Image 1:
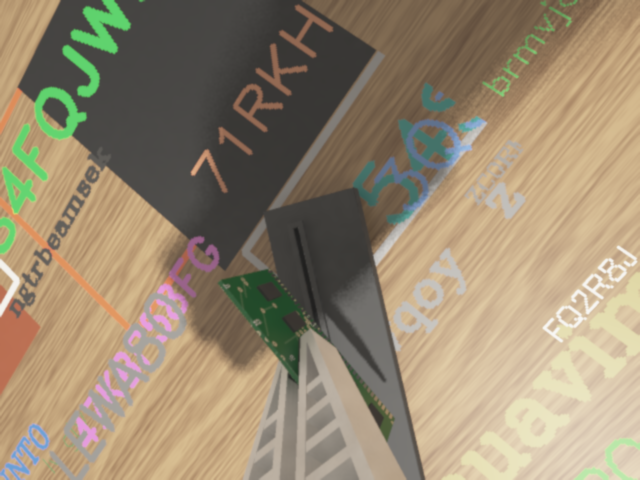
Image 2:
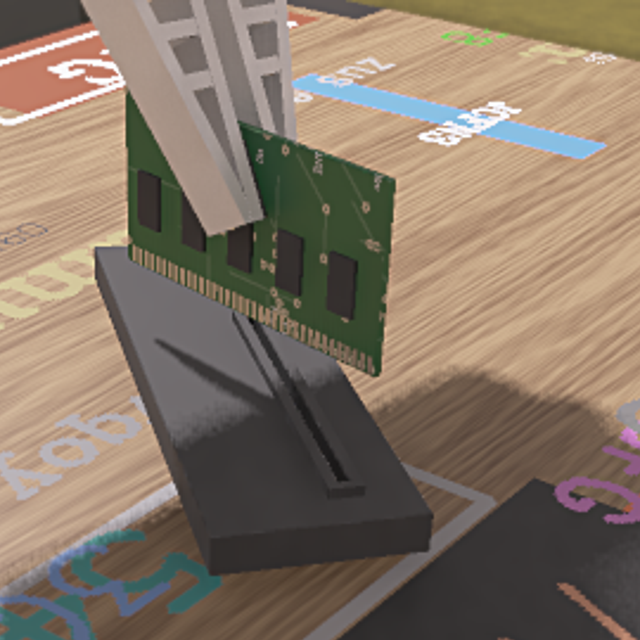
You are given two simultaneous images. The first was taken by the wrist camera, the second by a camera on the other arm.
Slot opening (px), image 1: [315, 314]
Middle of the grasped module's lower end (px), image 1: [328, 341]
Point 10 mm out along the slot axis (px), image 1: [307, 319]
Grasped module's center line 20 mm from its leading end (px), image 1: [312, 356]
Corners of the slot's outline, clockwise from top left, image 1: [293, 231], [298, 230], [336, 398], [331, 399]
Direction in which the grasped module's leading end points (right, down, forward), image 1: [0.30, -0.03, 0.95]
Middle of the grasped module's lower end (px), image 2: [245, 314]
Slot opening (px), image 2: [292, 388]
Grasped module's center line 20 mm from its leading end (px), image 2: [248, 220]
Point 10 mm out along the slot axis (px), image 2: [294, 344]
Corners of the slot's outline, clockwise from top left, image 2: [246, 315], [255, 314], [347, 476], [336, 478]
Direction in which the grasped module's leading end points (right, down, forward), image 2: [-0.01, 0.83, 0.56]
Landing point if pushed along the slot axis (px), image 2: [244, 371]
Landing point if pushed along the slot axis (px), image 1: [337, 333]

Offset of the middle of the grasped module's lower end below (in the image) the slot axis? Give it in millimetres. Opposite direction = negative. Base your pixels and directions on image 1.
7

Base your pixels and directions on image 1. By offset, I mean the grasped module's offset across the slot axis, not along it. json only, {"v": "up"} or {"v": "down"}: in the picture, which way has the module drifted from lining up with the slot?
{"v": "down"}

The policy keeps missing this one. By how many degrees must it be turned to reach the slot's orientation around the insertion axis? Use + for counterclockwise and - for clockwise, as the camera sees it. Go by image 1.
-29°
